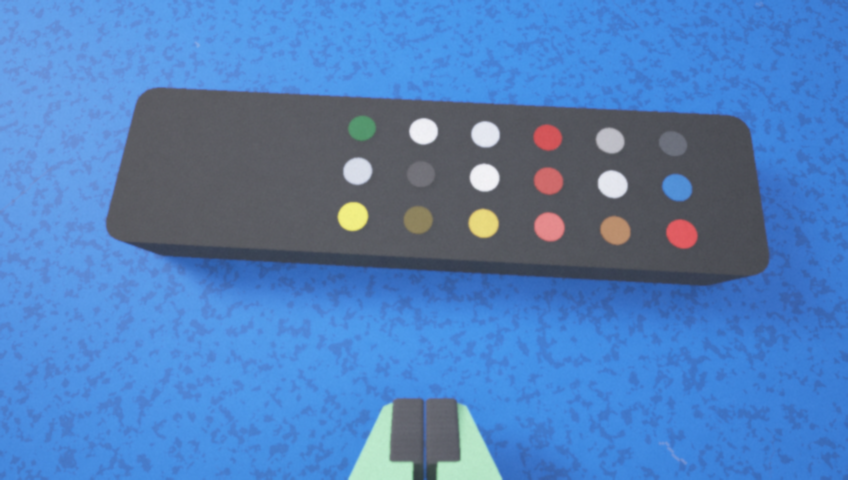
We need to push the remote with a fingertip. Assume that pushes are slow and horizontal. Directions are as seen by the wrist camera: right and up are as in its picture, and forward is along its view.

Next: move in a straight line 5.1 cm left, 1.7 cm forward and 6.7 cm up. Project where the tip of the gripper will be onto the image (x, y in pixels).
(236, 134)

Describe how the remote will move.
It slides, and turns clockwise by about 20° (seen from above).

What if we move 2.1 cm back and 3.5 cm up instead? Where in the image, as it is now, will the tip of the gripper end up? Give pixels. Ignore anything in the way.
(425, 259)
